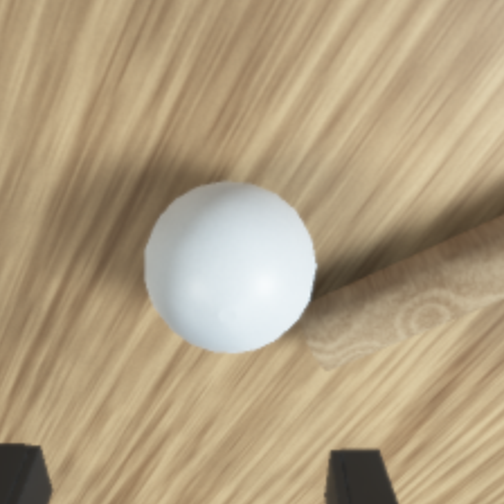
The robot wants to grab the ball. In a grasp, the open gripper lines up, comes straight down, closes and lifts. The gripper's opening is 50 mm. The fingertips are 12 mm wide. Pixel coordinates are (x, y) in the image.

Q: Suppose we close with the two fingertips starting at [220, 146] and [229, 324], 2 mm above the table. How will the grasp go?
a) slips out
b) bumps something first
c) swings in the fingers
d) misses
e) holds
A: e
